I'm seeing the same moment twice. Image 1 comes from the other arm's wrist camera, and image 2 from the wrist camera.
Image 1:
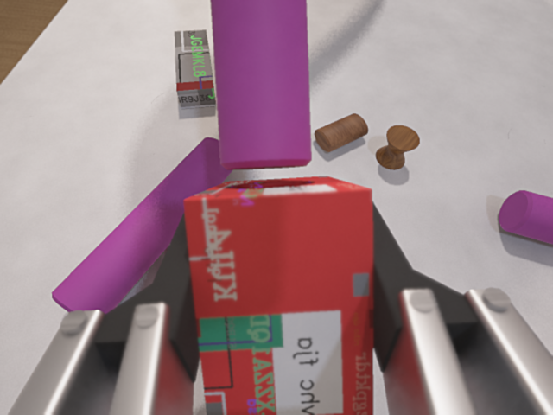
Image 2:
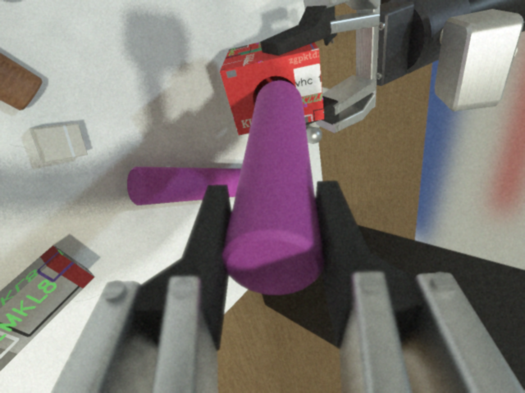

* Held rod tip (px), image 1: [266, 167]
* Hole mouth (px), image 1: [270, 184]
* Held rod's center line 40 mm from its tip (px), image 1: [260, 38]
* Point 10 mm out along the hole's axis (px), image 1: [268, 154]
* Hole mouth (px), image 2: [275, 99]
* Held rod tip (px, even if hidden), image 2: [279, 103]
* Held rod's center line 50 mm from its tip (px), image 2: [277, 141]
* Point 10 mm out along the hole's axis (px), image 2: [275, 105]
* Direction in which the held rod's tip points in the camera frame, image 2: [0.06, -0.63, 0.77]
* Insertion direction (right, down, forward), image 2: [0.01, -0.64, 0.77]
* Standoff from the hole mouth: 5.6 mm
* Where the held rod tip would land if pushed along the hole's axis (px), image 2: [278, 100]
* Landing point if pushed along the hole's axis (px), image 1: [267, 184]
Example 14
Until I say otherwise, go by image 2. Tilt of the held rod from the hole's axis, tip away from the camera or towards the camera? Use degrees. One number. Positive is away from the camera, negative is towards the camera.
0
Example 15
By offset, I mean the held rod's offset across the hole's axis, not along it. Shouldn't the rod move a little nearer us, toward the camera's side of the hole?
Yes
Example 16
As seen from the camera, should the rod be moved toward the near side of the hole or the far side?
near
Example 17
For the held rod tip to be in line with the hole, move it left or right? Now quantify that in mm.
Left, 2.1 mm
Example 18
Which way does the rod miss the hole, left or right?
right
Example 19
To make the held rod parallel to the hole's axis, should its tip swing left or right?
Left
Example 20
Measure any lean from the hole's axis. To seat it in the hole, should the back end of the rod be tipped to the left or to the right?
right
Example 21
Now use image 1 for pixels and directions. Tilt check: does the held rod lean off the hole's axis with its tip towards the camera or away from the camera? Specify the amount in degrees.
Towards, 3 deg
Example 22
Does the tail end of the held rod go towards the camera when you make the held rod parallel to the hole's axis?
Yes
